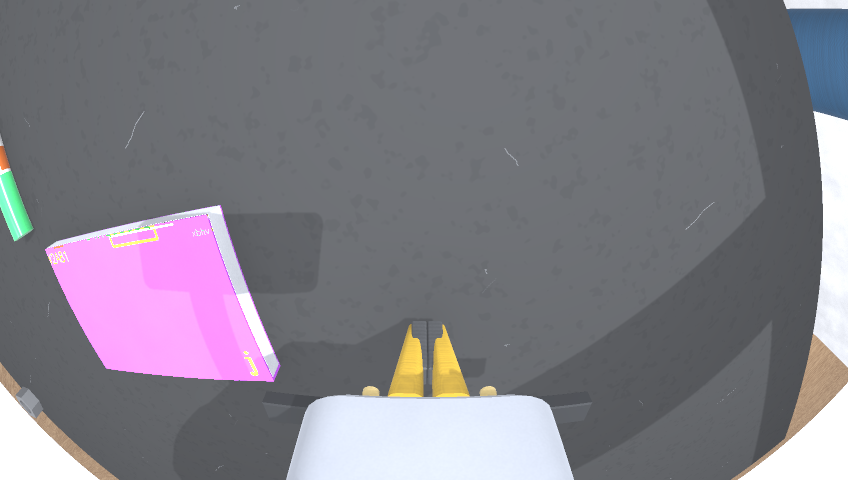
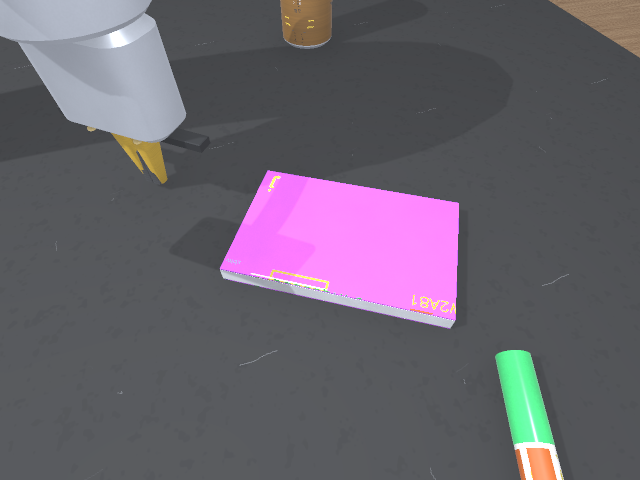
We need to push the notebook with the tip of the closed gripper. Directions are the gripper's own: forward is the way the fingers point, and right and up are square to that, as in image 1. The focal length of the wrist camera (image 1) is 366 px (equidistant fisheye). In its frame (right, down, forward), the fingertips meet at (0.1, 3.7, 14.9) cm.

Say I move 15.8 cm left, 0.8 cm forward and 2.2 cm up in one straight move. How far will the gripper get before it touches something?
About 7.2 cm

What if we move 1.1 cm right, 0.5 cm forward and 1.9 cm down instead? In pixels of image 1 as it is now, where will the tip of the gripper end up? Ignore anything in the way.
(450, 353)

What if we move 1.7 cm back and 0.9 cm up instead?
(427, 338)
